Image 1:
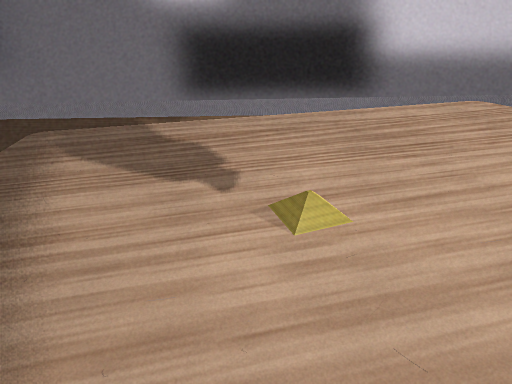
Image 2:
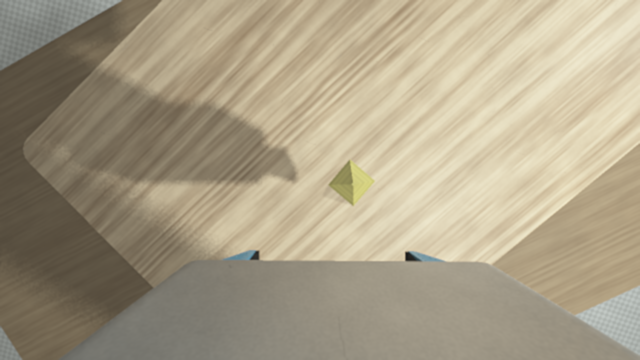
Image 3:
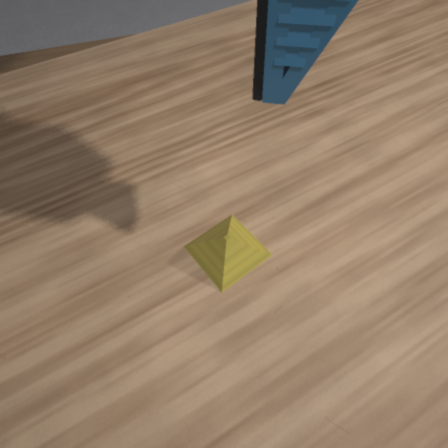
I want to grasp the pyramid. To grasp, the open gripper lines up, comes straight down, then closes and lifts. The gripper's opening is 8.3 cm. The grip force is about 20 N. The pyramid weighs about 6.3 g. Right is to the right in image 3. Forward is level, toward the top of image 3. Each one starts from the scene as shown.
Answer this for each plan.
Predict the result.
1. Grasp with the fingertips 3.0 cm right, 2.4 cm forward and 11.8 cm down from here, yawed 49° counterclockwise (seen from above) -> It slips out of the fingers as they lift.
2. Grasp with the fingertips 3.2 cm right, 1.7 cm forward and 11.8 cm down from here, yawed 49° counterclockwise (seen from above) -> It slips out of the fingers as they lift.
